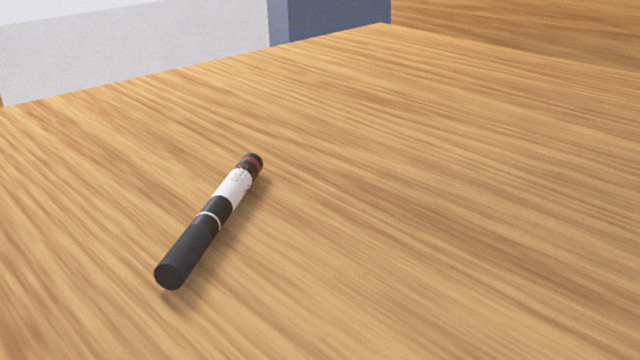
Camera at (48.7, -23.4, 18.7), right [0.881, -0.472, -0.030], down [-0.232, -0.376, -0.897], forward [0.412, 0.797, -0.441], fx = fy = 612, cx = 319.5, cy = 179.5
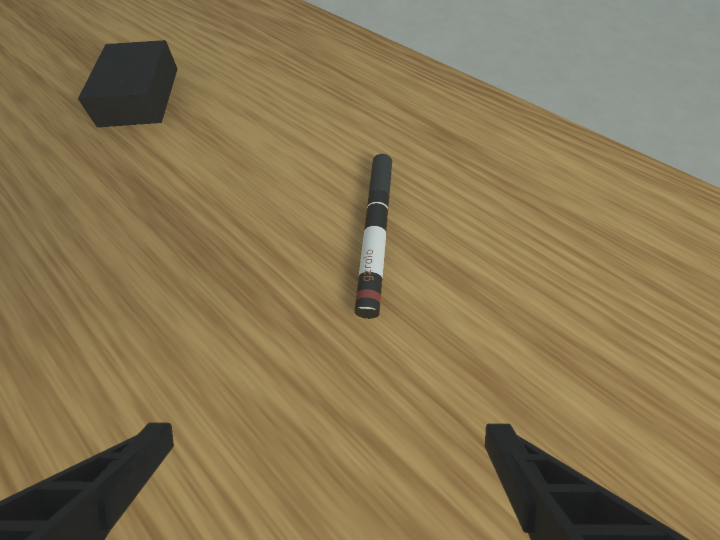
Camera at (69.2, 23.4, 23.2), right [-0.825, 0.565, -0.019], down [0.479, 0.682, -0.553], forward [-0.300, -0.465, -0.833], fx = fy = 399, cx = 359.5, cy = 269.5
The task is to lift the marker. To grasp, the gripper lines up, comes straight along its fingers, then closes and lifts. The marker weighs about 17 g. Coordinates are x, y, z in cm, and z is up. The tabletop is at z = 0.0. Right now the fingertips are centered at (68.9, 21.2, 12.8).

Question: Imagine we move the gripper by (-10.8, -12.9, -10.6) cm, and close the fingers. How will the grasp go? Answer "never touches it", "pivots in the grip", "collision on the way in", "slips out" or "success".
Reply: never touches it
